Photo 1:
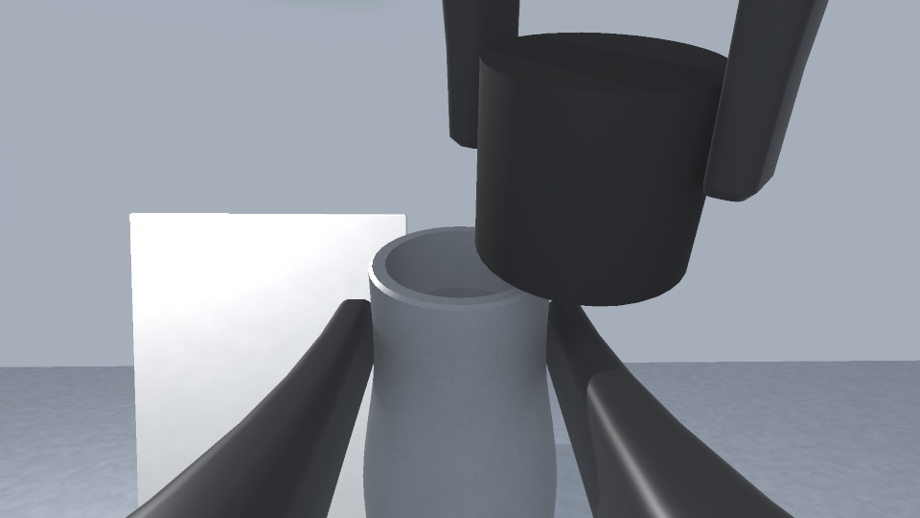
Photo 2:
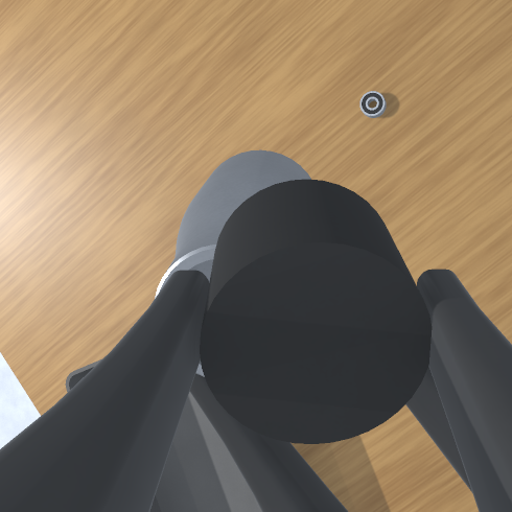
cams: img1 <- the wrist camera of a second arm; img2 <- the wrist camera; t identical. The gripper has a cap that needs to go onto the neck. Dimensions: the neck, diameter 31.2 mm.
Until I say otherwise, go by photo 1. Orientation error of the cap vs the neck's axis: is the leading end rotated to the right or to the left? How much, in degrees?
1° left
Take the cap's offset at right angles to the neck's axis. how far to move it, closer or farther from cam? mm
closer, 2.3 mm
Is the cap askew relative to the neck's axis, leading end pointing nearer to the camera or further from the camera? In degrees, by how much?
6° further
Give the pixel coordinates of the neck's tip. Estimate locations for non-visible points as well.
[460, 260]
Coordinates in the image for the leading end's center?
[578, 244]
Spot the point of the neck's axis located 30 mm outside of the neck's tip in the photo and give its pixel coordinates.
[460, 78]
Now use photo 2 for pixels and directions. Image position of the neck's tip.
[228, 316]
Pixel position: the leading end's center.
[304, 264]
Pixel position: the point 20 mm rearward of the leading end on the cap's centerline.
[312, 315]
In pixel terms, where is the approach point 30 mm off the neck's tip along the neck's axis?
[204, 395]
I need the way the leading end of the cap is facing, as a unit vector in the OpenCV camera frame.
[-0.06, -0.37, 0.93]
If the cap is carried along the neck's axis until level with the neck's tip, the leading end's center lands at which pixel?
[304, 259]
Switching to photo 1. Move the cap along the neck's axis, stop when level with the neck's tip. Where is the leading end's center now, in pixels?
[577, 260]
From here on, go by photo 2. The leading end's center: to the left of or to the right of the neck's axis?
Right
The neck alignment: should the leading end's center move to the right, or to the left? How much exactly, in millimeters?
13.1 mm left
